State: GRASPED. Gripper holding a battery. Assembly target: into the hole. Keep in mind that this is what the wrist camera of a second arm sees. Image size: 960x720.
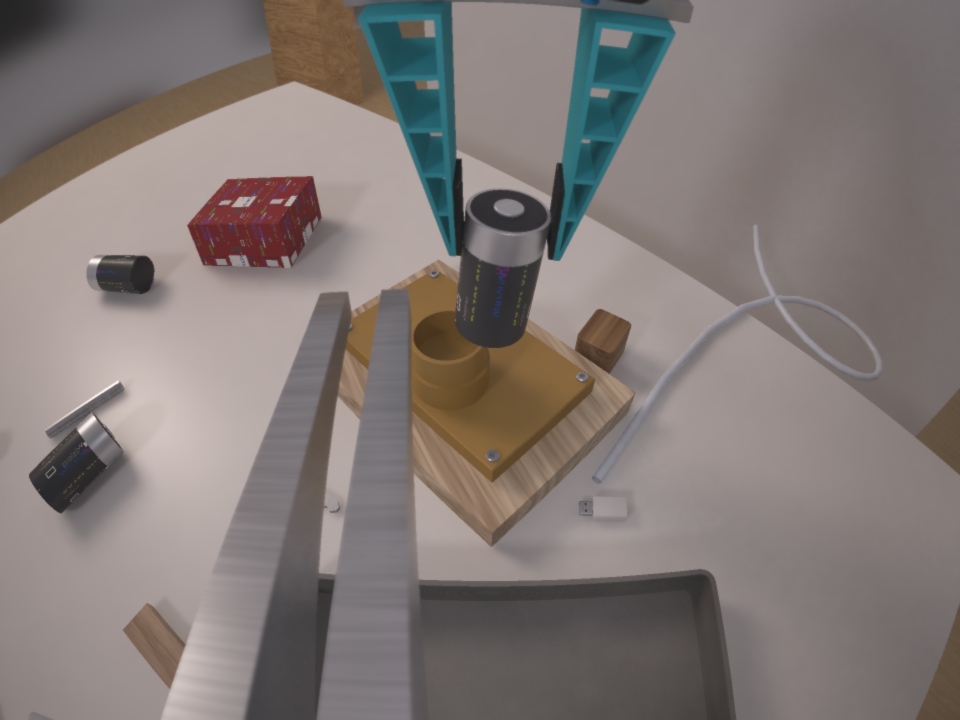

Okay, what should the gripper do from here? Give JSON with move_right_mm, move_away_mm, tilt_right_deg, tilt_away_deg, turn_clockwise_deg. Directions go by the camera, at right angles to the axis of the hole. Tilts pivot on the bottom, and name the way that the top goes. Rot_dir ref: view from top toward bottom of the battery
{"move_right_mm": -20.3, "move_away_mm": 6.8, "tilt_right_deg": -6, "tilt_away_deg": 1, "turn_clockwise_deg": 0}
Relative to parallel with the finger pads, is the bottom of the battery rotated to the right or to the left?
left
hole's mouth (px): [447, 334]
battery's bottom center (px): [490, 322]
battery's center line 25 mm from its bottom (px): [497, 280]
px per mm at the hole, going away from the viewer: 1.5
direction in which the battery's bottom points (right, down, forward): [-0.10, 0.65, 0.75]
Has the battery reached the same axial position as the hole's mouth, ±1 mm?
no
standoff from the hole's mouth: 14.9 mm
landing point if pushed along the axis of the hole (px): [489, 344]
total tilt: 5.7°
